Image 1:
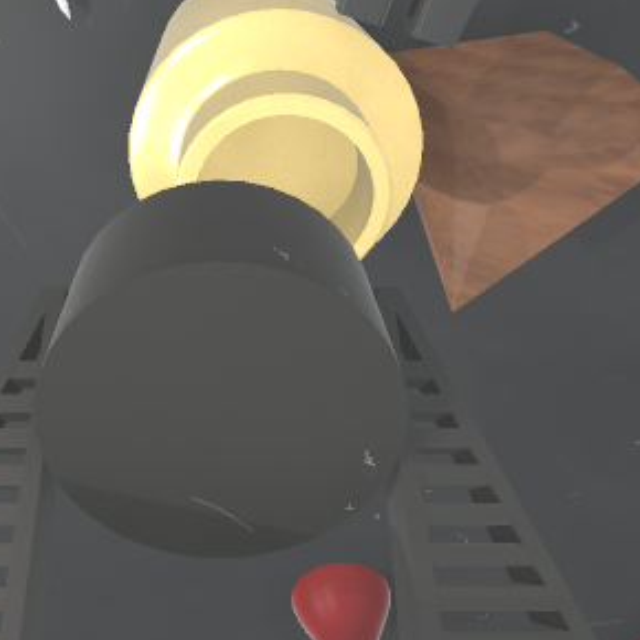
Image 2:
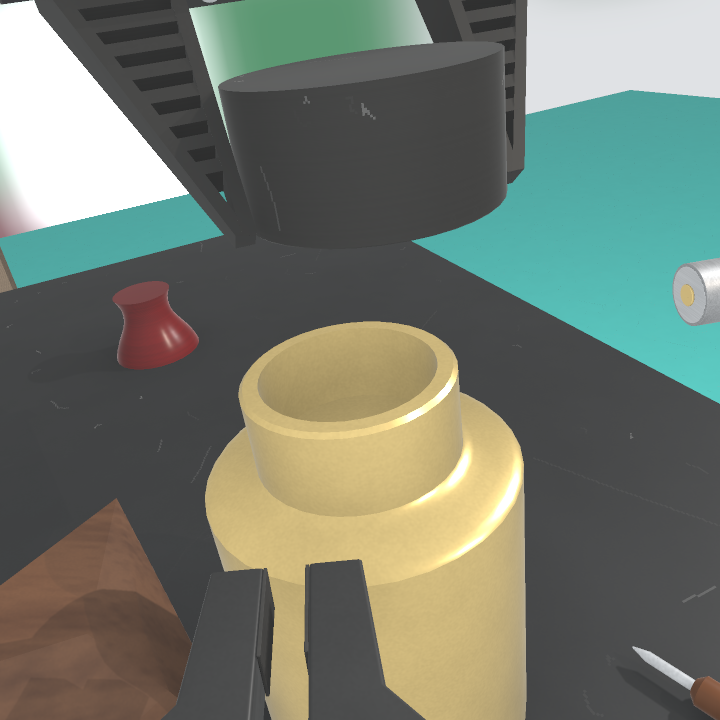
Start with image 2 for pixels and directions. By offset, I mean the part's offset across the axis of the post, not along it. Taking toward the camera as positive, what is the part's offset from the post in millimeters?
-11.3 mm
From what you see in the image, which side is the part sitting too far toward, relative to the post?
The right
